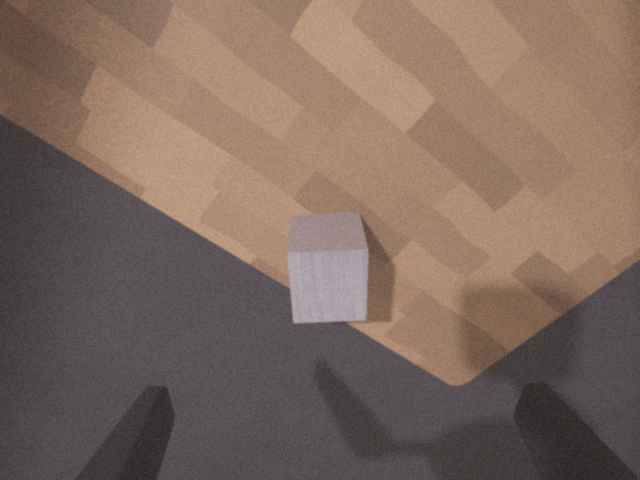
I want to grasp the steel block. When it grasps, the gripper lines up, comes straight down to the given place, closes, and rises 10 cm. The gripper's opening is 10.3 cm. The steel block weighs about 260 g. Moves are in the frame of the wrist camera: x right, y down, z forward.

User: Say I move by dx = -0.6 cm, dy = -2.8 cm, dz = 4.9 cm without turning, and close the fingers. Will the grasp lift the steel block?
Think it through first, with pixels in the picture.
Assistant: Open fingertips: [202, 285] and [446, 284]
Their height above the table: 2.4 cm
Way in: clear.
The fingers overlap it by 0.8 cm from their tips.
Width at the pads: 3.0 cm
Once gripped, the pads press on it head-on.
Weight: about 260 g
Center of mass: [327, 266], 0.4 cm horizontally from the middle of where it's gripped
The pads can hold that.
Answer: Yes.

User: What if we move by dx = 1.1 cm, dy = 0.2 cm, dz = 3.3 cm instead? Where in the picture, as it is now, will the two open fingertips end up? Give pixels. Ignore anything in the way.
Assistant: [234, 371] and [503, 369]

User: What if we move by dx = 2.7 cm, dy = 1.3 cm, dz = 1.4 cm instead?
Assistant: [268, 424] and [577, 422]
